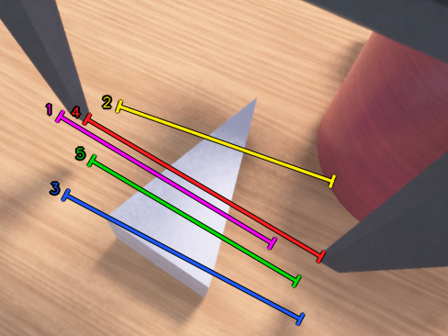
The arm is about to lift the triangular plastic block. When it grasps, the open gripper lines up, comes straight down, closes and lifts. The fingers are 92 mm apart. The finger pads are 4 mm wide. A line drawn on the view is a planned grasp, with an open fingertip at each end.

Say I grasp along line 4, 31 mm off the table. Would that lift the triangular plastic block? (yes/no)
no
